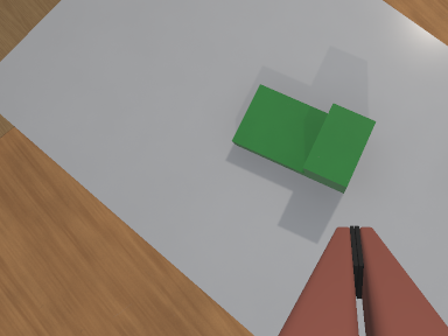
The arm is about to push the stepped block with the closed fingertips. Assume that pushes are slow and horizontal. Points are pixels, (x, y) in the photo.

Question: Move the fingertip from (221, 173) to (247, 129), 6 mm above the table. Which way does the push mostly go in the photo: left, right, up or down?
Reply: up

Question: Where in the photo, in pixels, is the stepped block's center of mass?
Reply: (315, 142)

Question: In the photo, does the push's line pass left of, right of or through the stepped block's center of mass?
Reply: Left of it

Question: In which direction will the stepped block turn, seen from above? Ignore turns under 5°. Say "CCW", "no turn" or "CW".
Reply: CW
